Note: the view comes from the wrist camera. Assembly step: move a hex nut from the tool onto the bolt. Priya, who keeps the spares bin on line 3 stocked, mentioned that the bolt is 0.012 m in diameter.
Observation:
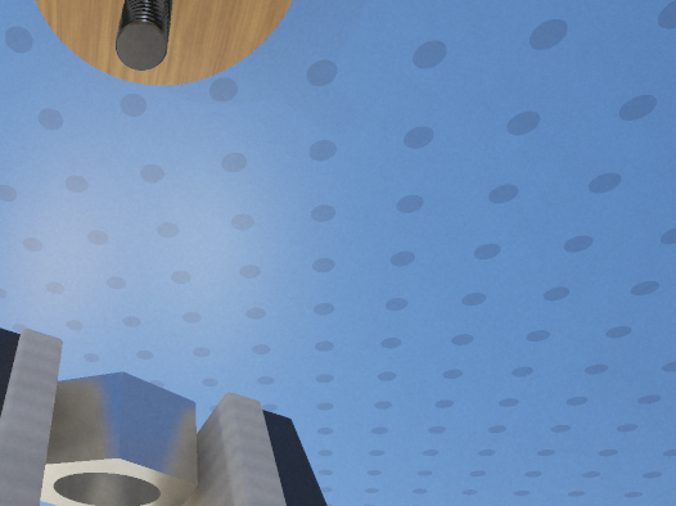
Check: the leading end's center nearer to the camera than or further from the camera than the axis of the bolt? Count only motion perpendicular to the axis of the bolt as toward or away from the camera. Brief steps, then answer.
Leading end at (112, 410), bolt at (141, 47)
Gap along the axis ≈ 86.8 mm
Pushed straight on, it lands at (156, 61)
Its miss has a component of 11.3 px further from the camera
Scale that way ≈ 4.16 px/mm
Offset = 11.3 / 4.16 = 2.7 mm
=> Further
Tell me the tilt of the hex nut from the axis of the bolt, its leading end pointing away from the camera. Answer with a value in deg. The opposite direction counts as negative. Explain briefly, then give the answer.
Leading end at (112, 410)
10 mm back along its center line: (106, 489)
If it were straight, that would be at (102, 487)
The difference has a component of 1.5 px further from the camera
At about 3.14 px/mm, that's 1.5 / 3.14 = 0.5 mm
Its tail end leans asin(0.5 / 10) = 3° that way, so its leading end points nearer to the camera
=> -3
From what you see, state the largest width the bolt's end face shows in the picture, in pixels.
52 px
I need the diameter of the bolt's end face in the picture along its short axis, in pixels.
48 px
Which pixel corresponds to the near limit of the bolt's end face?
(144, 22)
